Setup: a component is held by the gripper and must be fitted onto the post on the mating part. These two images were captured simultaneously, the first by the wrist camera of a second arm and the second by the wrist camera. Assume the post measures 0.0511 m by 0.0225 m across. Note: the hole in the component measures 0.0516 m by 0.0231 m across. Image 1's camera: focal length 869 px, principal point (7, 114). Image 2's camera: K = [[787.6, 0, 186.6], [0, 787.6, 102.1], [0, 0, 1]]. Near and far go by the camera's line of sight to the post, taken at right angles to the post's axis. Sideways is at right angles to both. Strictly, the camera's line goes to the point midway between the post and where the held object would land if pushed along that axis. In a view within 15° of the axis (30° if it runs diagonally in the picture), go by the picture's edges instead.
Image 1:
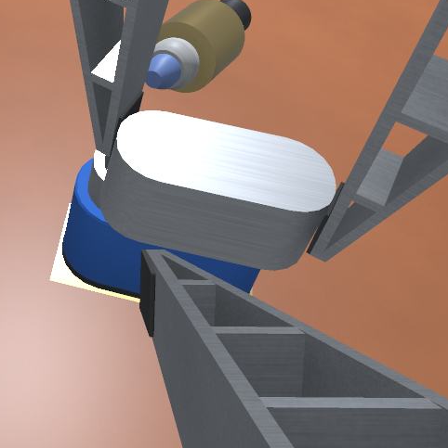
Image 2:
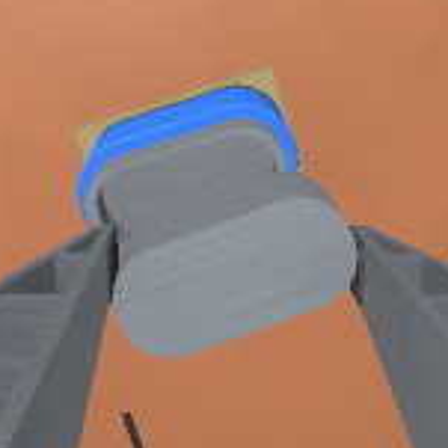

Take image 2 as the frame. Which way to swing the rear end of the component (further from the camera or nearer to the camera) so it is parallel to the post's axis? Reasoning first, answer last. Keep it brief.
If it were straight, the component would be seen about 20° from end-on
It's seen about 19° from end-on
Its rear end leans 20 - 19 = 1° nearer to the camera, so its leading end points further from the camera
Answer: further
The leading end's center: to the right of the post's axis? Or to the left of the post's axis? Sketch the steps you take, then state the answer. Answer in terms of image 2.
Leading end at (228, 244), post at (186, 190)
Gap along the axis ≈ 1.3 mm
Pushed straight on, it lands at (228, 242)
Its miss has a component of 39.9 px to the right
Scale that way ≈ 4.08 px/mm
Offset = 39.9 / 4.08 = 9.8 mm
Answer: right
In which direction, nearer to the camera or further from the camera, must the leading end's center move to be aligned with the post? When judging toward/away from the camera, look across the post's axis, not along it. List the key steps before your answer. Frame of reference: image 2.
Image 2: leading end at (228, 244), post at (186, 190)
Image 1: leading end at (200, 219), post at (184, 174)
Let g be the gap along the axis, d the offset away from image 2's camera, and s the offset to the right in image 2
s ≈ 9.8 mm
In image 2 it looks 12.7 mm out along the axis: 0.28 g + 0.96 d - 0.09 s = 12.7
In image 1 it looks -9.7 mm out along the axis: 0.71 g - 0.7 d - 0.11 s = -9.7
Solving: g = 1.4 mm, d = 13.7 mm
Answer: nearer
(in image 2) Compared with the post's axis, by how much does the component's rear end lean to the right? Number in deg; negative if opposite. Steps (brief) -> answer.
Leading end at (228, 244)
20 mm back along its center line: (234, 274)
If it were straight, that would be at (232, 276)
The difference has a component of 2.0 px to the right
At about 4.55 px/mm, that's 2.0 / 4.55 = 0.4 mm
Its rear end leans asin(0.4 / 20) = 1° that way, so its leading end points to the left
Answer: 1
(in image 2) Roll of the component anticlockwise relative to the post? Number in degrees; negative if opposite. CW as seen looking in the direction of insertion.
3
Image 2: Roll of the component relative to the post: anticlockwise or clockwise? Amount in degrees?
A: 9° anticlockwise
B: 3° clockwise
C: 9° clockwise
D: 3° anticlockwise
D
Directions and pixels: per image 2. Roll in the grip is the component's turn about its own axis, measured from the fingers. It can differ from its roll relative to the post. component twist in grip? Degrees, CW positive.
-21°
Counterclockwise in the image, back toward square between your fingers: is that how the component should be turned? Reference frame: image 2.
No
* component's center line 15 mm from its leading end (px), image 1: (216, 180)
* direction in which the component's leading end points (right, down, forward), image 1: [-0.12, 0.73, 0.67]
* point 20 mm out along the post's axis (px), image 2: (185, 216)
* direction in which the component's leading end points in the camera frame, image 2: [-0.01, -0.14, 0.99]
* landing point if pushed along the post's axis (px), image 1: (199, 222)
